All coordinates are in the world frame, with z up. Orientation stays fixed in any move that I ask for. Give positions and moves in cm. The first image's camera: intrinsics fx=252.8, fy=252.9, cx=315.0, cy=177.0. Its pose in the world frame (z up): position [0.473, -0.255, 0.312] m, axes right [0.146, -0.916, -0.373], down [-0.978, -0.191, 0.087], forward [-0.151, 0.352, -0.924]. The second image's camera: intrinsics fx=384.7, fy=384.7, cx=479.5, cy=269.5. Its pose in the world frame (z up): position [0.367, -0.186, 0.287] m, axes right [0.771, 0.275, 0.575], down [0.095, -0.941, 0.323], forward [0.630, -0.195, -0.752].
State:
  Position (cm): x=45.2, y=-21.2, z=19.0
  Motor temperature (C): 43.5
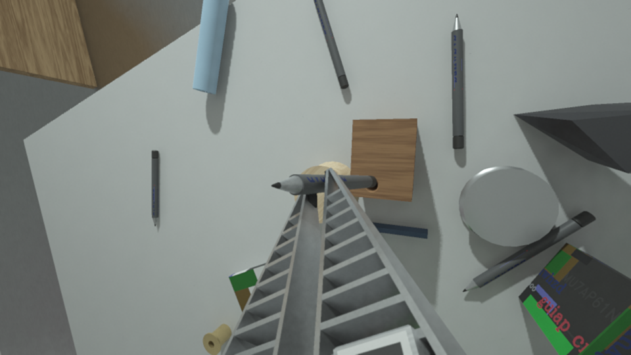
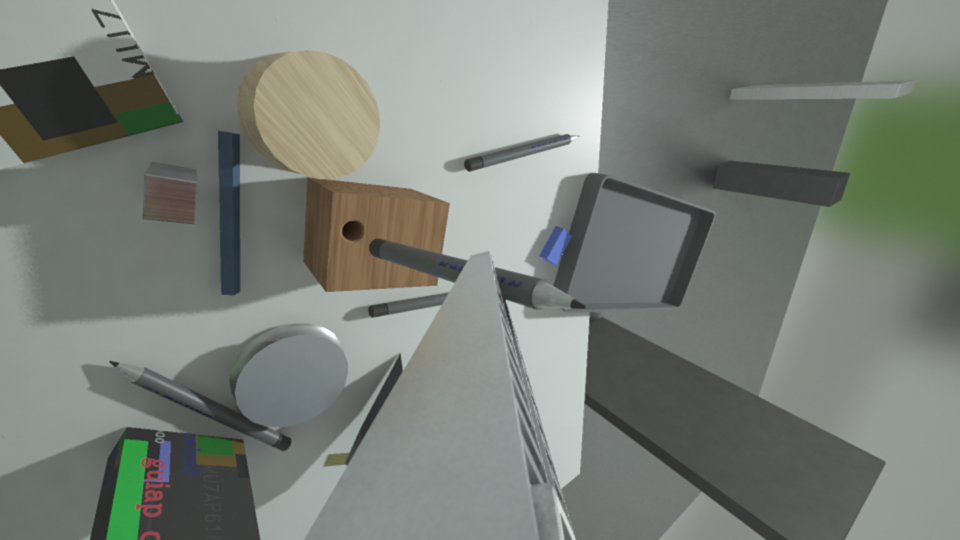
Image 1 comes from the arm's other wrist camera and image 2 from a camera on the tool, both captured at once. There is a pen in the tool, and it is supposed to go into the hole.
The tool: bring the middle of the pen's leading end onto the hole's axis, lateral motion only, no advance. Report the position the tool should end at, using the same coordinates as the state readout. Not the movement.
x=44.6, y=-21.0, z=19.0
